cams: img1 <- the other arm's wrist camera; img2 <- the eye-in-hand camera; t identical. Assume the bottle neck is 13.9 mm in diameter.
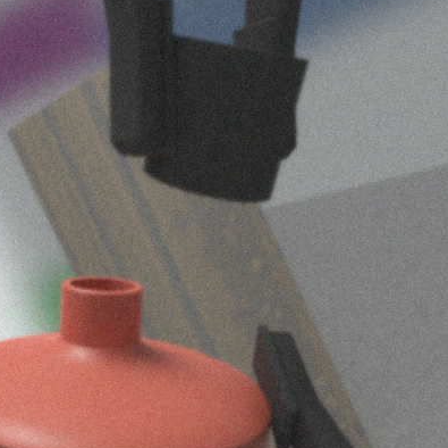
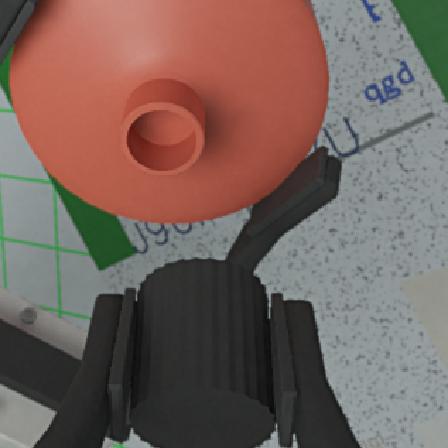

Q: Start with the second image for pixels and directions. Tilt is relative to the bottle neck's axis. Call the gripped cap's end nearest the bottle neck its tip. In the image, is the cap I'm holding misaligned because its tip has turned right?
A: No

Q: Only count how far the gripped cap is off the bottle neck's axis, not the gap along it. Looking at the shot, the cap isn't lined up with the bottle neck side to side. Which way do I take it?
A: Left

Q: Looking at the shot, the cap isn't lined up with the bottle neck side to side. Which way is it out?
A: Right

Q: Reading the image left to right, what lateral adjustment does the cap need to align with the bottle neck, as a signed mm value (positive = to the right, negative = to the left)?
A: -8.0 mm

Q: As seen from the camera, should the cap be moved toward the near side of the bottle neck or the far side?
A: near

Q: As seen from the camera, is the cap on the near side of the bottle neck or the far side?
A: far

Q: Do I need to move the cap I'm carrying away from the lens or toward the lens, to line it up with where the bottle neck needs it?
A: I need to move it toward the lens.

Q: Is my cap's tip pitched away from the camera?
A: No.

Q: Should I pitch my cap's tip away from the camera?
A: Yes.
